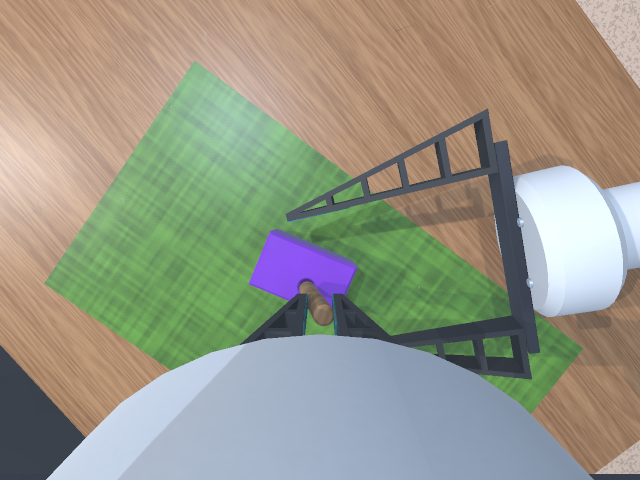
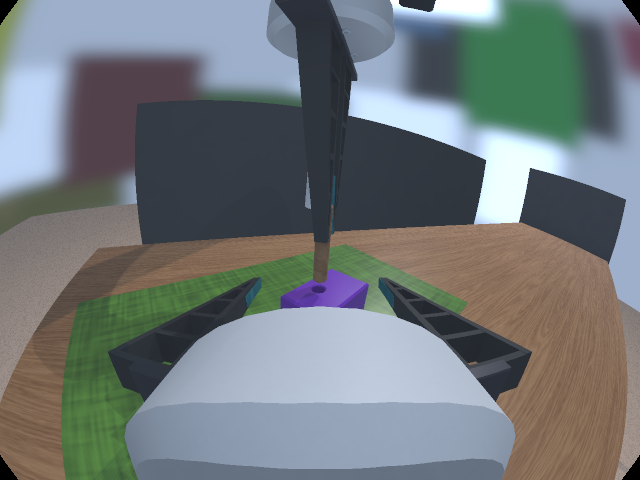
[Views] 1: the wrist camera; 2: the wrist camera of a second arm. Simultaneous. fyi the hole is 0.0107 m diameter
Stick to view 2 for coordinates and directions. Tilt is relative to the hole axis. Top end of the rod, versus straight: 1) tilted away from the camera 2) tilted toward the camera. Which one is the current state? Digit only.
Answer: 2
